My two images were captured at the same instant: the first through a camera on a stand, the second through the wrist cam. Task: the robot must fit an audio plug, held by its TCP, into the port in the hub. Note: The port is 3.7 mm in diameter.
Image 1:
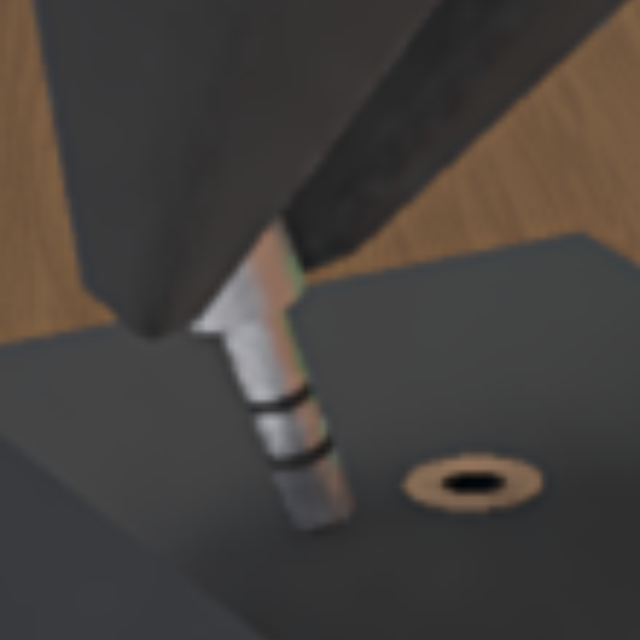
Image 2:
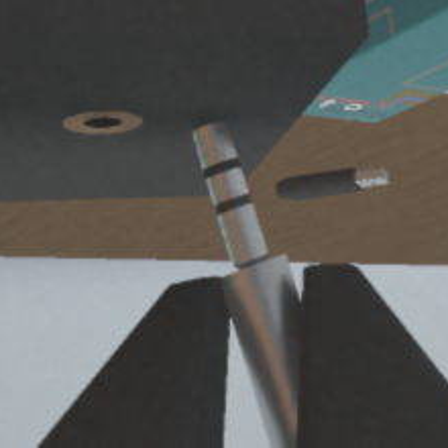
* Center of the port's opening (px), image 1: (473, 483)
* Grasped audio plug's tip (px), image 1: (326, 520)
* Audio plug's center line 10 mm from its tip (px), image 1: (269, 364)
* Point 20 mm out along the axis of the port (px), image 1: (468, 150)
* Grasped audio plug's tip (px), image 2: (207, 121)
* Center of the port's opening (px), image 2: (103, 122)
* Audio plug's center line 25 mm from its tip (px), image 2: (290, 387)
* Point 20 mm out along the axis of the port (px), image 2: (101, 346)
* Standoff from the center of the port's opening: 1 mm
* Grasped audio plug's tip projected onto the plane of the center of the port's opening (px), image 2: (207, 116)
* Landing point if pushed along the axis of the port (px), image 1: (326, 528)

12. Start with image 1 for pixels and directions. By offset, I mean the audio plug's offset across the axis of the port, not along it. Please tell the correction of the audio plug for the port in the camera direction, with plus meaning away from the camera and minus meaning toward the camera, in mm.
+6 mm

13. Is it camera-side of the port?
Yes.

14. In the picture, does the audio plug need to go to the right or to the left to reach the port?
It needs to go to the right.

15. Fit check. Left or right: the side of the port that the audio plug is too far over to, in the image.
Left

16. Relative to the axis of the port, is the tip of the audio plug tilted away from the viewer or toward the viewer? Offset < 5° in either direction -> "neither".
neither

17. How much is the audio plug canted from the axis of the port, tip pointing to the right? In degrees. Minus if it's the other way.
16

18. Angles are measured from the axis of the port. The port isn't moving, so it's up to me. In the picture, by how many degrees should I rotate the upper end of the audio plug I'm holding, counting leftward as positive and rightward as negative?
-16°
